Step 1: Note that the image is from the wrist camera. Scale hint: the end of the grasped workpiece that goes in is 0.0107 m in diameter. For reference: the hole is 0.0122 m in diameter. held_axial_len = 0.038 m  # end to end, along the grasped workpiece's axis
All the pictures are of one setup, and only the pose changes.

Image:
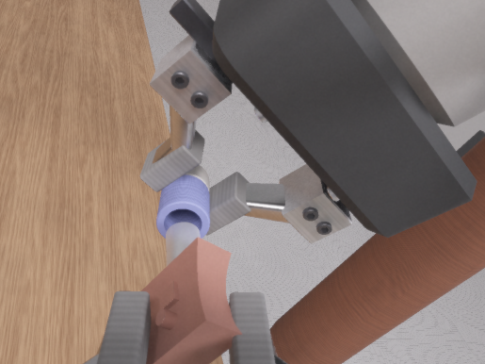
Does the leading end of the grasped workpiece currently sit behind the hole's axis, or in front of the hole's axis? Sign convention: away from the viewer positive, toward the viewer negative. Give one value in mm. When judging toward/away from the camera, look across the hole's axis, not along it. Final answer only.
+1.7
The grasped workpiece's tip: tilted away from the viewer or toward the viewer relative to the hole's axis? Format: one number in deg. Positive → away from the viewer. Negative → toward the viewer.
-6.5
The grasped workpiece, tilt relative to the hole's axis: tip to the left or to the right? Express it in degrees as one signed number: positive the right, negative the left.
-6.0
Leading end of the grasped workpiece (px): [182, 233]

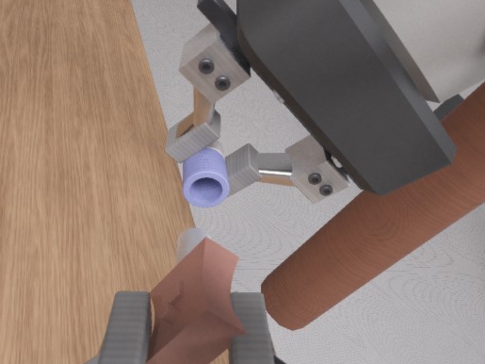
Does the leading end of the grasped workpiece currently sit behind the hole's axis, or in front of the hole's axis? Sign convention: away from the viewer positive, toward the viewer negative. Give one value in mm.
+1.5
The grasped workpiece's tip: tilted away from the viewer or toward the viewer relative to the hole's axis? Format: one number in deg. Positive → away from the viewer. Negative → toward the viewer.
+4.8
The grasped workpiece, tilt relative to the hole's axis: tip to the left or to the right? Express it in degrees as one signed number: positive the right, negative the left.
+2.7
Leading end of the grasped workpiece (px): [194, 240]

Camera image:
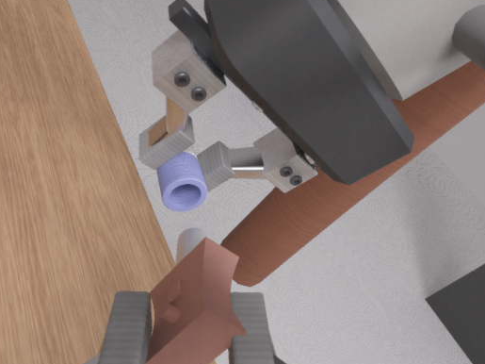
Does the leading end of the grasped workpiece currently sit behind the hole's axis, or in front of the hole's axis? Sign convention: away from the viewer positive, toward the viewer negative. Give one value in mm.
-3.3
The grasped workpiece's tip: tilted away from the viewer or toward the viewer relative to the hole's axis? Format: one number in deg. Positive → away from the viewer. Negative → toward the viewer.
+12.4
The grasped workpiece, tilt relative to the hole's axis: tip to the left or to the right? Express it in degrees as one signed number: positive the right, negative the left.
+10.9
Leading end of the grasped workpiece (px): [194, 240]

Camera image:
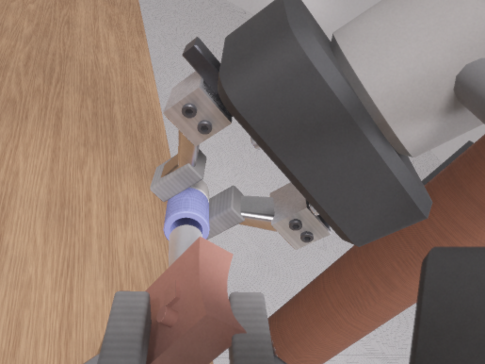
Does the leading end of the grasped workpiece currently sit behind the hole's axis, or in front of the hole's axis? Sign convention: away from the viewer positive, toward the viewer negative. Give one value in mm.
-12.9
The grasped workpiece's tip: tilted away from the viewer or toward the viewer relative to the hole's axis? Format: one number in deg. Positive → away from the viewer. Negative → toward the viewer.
-3.0
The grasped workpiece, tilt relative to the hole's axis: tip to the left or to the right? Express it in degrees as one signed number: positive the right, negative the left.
-4.4
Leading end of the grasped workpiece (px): [185, 237]

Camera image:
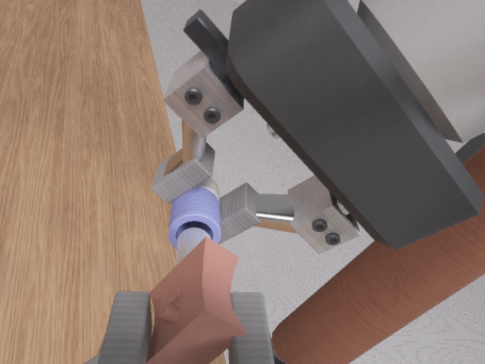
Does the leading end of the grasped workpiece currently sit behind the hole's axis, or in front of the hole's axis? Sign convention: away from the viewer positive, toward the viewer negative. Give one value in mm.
0.0
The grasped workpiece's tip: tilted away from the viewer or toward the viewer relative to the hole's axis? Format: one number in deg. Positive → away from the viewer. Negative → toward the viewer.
0.0
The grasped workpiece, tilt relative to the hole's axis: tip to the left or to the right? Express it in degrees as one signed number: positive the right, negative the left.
0.0
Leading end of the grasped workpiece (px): [194, 240]

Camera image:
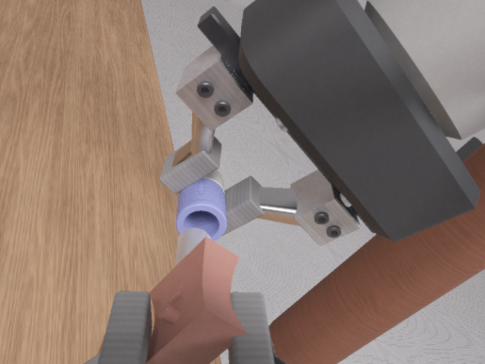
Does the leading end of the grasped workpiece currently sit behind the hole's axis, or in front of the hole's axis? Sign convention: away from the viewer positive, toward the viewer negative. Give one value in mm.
+0.2
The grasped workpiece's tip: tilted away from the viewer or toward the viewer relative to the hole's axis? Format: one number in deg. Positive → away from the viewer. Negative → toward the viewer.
0.0
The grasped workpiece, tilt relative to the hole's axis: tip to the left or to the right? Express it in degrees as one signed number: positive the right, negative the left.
0.0
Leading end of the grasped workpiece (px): [194, 240]

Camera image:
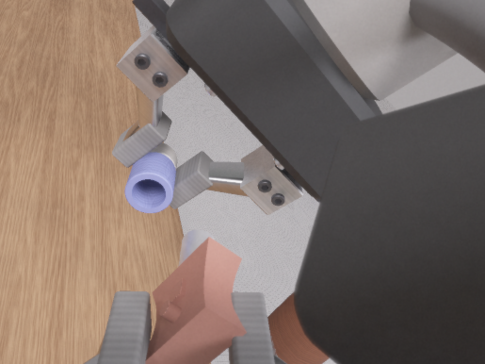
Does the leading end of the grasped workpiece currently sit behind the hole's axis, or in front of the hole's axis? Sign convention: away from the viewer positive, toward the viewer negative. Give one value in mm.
+3.9
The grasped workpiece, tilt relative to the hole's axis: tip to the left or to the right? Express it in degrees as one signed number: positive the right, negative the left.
+2.1
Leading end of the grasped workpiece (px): [198, 242]

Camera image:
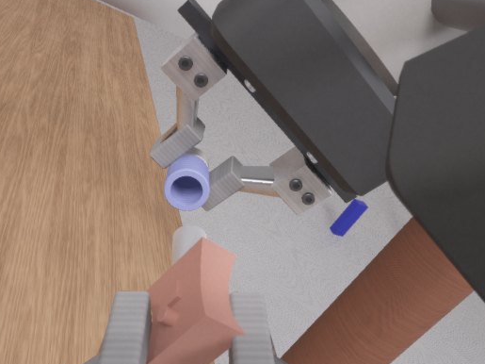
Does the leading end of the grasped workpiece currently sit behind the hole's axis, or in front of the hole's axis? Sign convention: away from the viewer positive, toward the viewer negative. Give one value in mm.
+3.7
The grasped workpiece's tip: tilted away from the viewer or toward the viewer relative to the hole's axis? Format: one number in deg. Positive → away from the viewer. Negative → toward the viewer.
-11.6
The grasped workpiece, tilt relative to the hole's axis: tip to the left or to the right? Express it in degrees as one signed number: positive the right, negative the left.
-2.9
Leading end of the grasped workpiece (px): [189, 236]
